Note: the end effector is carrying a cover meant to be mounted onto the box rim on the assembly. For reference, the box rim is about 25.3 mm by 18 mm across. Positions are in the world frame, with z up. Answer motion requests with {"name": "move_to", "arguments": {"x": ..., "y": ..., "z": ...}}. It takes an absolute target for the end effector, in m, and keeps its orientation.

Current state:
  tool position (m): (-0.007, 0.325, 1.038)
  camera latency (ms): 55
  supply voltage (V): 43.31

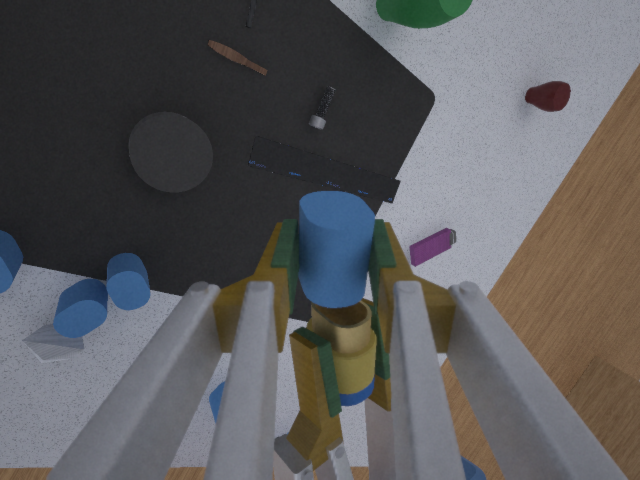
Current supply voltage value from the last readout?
43.31 V

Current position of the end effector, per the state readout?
(-0.007, 0.325, 1.038)
